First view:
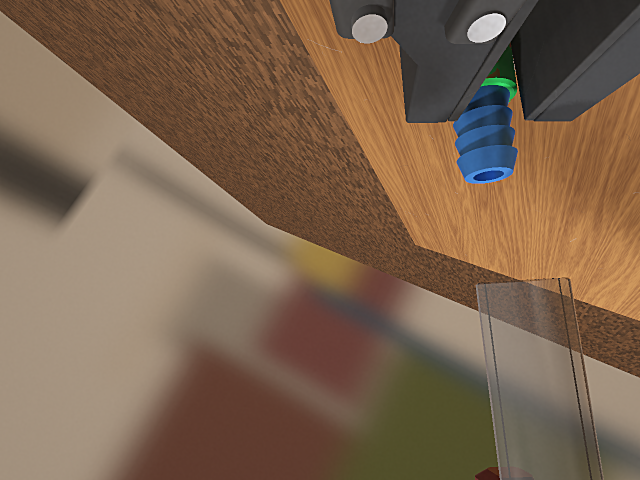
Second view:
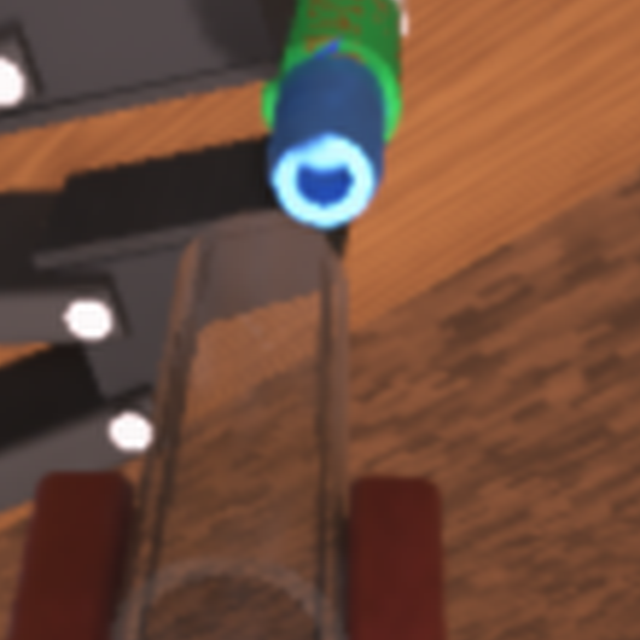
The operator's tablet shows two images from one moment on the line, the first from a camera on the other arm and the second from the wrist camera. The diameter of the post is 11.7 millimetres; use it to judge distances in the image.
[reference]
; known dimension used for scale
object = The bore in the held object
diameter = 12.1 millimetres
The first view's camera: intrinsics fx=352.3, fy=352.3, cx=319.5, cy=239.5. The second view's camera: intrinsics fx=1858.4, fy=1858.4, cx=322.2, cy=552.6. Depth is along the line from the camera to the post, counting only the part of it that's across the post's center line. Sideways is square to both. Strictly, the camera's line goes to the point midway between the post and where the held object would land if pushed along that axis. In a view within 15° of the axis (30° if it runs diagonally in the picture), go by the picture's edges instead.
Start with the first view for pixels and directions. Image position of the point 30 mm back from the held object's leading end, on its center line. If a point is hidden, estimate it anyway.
[545, 457]
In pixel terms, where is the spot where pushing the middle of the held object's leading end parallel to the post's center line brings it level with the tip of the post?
[505, 167]
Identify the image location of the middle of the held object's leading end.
[520, 280]
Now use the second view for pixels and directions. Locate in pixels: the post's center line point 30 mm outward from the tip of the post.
[309, 340]
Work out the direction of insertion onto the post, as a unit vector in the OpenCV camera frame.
[0.04, -0.61, 0.79]
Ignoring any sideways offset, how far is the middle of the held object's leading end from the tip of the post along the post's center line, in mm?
22.0 mm
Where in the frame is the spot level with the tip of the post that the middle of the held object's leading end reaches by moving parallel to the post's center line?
[277, 177]
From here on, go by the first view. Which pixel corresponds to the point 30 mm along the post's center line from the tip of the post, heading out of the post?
[505, 324]
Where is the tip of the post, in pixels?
[488, 175]
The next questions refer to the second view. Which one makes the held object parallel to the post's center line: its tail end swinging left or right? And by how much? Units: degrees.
Left, 1.2°
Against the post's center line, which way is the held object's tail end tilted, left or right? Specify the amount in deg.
Right, 1.2°
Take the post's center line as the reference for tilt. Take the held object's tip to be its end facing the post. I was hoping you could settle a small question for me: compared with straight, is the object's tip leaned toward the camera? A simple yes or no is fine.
No
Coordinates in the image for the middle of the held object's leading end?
[262, 290]
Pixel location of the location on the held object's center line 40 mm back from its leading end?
[238, 550]
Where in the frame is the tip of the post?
[324, 180]
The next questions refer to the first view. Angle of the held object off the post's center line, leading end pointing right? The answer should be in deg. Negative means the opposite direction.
-0.9
